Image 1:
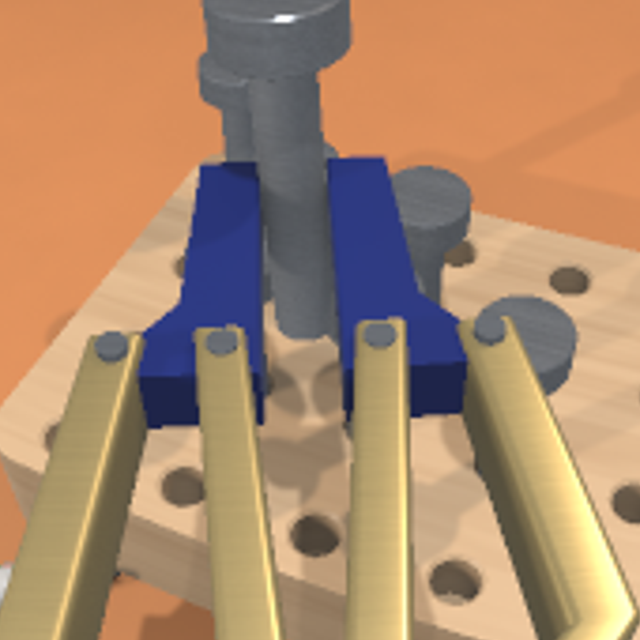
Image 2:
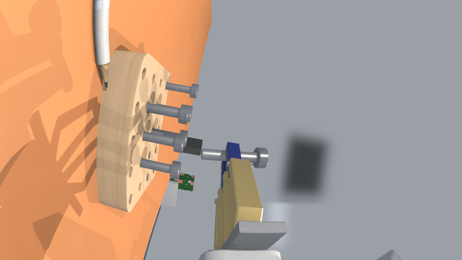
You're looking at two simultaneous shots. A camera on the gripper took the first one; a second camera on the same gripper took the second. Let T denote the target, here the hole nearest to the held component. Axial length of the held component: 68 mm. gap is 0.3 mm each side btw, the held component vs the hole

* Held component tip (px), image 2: (201, 153)
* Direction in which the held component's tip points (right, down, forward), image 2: [-0.97, -0.10, -0.22]
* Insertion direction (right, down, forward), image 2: [-0.97, -0.19, -0.16]
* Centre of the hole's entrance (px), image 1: (315, 532)
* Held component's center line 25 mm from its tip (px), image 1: (296, 216)
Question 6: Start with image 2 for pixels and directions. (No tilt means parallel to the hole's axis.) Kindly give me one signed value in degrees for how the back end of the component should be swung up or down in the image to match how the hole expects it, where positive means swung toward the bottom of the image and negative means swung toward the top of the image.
+5°
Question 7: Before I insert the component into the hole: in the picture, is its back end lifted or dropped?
Lifted
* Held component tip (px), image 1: (306, 325)
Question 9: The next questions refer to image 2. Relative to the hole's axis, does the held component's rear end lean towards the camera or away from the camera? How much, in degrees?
3° away
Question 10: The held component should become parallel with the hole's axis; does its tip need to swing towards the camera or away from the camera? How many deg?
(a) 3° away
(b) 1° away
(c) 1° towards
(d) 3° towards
a
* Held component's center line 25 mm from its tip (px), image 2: (225, 155)
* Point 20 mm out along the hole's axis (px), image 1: (313, 486)
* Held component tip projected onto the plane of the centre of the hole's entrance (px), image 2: (134, 140)
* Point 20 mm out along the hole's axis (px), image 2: (151, 145)
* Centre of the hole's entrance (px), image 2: (133, 141)
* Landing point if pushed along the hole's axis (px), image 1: (315, 527)
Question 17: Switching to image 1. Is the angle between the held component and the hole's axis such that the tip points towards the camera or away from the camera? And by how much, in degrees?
6° towards
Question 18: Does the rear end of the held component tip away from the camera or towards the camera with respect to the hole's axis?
Away
